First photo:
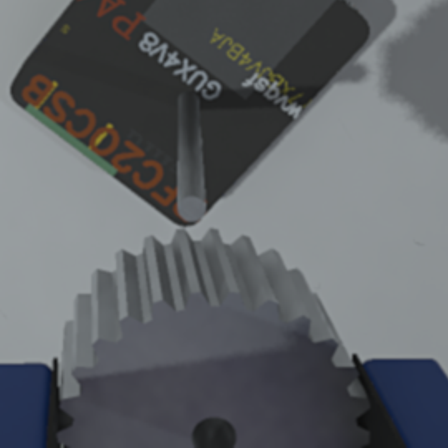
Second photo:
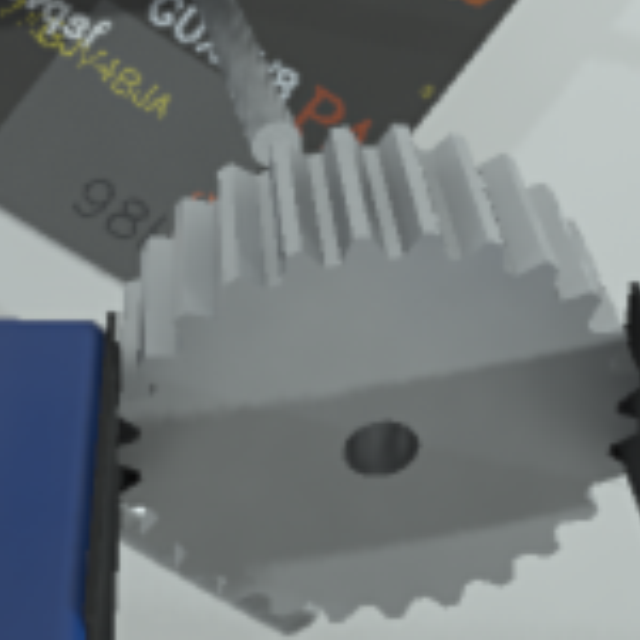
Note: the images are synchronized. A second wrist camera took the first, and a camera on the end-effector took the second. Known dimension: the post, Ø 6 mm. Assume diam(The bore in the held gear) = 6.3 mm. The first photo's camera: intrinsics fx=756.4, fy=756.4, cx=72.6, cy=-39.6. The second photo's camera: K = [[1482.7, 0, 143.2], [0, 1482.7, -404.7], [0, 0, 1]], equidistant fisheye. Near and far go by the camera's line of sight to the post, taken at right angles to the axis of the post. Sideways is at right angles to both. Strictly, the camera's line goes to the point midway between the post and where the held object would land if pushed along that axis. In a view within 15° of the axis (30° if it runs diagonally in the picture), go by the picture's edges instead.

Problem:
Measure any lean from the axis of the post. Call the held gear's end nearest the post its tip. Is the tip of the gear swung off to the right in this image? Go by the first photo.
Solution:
No.
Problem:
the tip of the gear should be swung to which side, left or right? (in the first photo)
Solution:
right
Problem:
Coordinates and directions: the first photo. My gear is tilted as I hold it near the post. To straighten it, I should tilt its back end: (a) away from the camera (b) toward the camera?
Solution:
a
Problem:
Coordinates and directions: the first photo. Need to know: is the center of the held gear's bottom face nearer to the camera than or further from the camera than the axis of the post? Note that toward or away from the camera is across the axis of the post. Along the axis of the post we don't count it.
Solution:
further
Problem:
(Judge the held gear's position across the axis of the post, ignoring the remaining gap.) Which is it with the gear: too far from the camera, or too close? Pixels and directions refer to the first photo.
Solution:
Too far from the camera, 0.7 mm.
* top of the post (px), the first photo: [191, 209]
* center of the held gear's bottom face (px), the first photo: [196, 354]
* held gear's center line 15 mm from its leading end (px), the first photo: [210, 423]
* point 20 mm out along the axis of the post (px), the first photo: [193, 264]
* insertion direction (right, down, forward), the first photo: [0.14, -0.21, 0.97]
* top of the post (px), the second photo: [276, 145]
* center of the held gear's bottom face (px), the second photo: [359, 327]
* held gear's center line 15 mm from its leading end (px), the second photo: [377, 429]
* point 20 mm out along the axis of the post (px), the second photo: [309, 221]
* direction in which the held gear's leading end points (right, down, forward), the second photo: [0.02, -0.14, 0.99]
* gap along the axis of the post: 43.4 mm
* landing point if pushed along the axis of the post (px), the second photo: [276, 140]
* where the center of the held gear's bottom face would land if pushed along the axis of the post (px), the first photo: [191, 211]
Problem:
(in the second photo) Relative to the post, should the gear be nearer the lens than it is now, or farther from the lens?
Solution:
Farther
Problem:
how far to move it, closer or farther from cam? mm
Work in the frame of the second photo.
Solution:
farther, 0.6 mm
